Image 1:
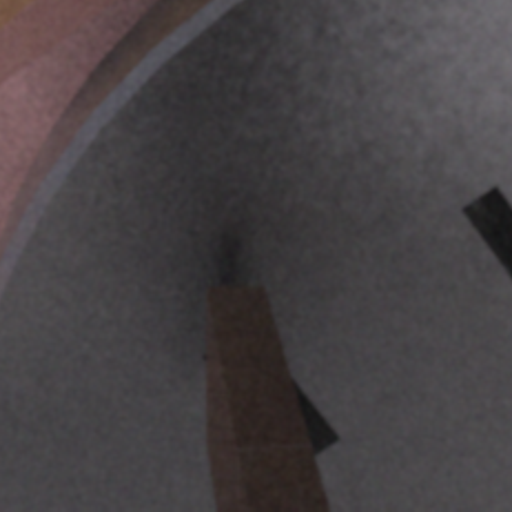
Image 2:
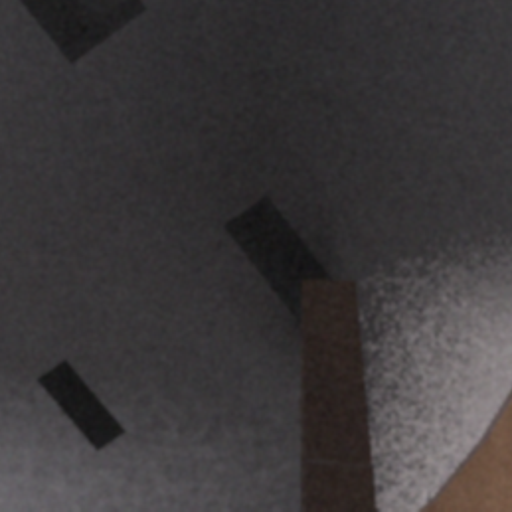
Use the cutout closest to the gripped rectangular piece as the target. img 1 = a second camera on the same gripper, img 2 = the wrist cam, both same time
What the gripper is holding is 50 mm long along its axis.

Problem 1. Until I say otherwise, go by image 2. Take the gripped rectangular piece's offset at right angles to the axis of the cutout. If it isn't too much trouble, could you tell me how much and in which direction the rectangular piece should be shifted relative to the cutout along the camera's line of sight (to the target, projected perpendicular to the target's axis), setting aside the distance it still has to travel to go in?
6 mm toward the camera

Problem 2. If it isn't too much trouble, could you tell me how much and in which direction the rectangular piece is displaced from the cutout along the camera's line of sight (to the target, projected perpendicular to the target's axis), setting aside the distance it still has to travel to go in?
6 mm away from the camera

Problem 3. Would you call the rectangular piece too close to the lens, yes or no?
No

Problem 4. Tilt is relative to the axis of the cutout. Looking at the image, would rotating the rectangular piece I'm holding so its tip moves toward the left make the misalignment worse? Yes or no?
No

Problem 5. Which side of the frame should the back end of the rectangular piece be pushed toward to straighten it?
Right

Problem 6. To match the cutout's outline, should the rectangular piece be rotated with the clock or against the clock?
against

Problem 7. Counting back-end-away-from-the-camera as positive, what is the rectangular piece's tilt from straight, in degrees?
4 degrees

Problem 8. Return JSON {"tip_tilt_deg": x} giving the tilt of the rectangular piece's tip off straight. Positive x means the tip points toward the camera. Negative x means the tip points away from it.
{"tip_tilt_deg": 4}

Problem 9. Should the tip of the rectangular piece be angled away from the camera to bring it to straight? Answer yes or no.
yes

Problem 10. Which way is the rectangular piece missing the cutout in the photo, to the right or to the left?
It's missing it to the right.
